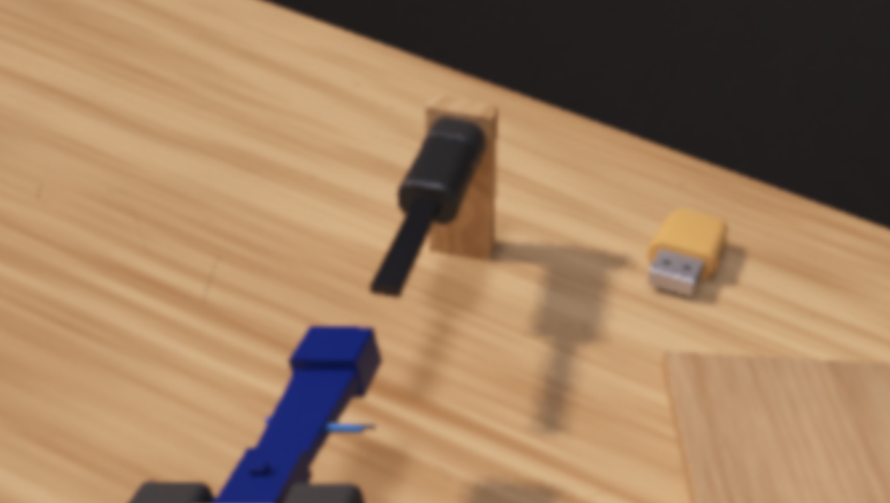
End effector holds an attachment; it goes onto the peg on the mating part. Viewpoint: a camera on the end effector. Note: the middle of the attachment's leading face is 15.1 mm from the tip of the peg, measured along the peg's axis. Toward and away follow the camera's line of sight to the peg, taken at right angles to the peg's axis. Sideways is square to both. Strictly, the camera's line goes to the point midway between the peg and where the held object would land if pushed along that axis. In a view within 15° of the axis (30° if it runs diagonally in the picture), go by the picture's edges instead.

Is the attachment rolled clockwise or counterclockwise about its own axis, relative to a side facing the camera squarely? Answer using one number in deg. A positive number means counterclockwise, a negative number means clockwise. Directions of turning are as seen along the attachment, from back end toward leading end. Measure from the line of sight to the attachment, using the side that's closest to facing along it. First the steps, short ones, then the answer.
Across its leading end, its midline runs from x=314, y=343 to x=379, y=344
Square to the camera, that would run from x=315, y=327 to x=377, y=359
So it's rolled about 35° counterclockwise
Answer: 35
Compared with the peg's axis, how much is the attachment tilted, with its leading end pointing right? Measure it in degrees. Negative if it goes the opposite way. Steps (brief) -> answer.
Leading end at x=347, y=343
30 mm back along its center line: x=281, y=459
If it were straight, that would be at x=287, y=463
The difference has a component of 6.8 px left
At about 7.9 px/mm, that's 6.8 / 7.9 = 0.9 mm
Its back end leans asin(0.9 / 30) = 2° that way, so its leading end points right
Answer: 2
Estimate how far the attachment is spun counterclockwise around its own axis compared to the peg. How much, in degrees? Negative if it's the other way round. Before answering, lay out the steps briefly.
Across its leading end, its midline runs from x=314, y=343 to x=379, y=344
Matched to the peg, that would run from x=313, y=338 to x=379, y=348
So it's rolled about 9° counterclockwise
Answer: 9
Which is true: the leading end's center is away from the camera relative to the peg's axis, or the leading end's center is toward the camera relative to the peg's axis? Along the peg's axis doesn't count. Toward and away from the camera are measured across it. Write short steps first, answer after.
Leading end at x=347, y=343, peg at x=385, y=291
Gap along the axis ≈ 15.1 mm
Pushed straight on, it lands at x=370, y=295
Its miss has a component of 10.7 px away from the camera
Scale that way ≈ 4.66 px/mm
Offset = 10.7 / 4.66 = 2.3 mm
Answer: Away
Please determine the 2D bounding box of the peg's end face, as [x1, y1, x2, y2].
[369, 283, 401, 298]
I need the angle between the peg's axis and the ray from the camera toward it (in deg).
35°
